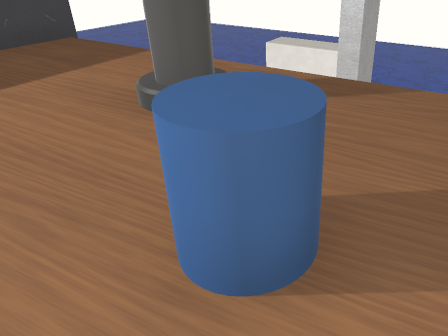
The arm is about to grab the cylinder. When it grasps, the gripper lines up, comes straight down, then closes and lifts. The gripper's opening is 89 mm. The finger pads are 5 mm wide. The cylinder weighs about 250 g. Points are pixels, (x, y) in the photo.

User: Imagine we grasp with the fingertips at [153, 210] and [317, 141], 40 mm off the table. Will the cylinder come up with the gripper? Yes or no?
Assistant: Yes
